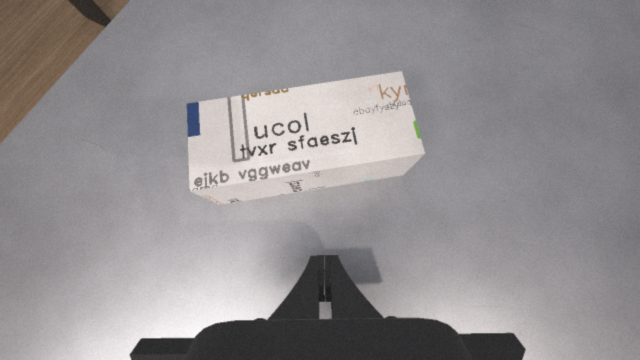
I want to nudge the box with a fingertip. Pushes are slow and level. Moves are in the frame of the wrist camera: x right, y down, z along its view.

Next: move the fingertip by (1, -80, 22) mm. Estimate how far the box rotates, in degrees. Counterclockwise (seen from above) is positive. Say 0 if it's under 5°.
37

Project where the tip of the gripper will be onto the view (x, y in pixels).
(325, 97)

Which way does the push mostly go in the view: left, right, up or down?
up

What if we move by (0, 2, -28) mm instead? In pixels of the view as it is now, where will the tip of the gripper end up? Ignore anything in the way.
(325, 292)

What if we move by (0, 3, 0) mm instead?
(324, 269)
